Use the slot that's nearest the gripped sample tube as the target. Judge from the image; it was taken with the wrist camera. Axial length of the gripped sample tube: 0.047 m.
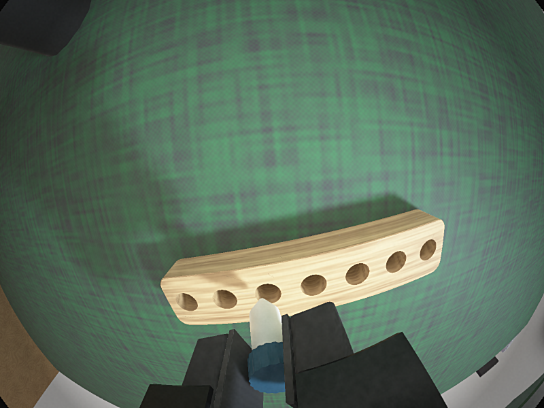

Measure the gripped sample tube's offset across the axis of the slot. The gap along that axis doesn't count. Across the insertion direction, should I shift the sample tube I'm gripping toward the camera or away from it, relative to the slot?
I should shift it away from the camera.
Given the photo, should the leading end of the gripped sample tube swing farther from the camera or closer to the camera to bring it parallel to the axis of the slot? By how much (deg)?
closer, 8.9°
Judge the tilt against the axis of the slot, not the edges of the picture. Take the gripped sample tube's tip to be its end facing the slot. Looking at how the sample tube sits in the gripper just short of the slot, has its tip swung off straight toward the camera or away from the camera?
Its tip has swung 8.9° away from the camera.
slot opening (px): (268, 294)
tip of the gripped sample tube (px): (262, 301)
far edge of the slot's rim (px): (267, 303)
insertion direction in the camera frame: [0.00, -0.24, 0.97]
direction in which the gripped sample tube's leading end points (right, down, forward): [-0.13, -0.09, 0.99]
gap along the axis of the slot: 7.5 mm
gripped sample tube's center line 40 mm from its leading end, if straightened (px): (257, 374)
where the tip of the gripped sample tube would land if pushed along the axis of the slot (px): (262, 291)
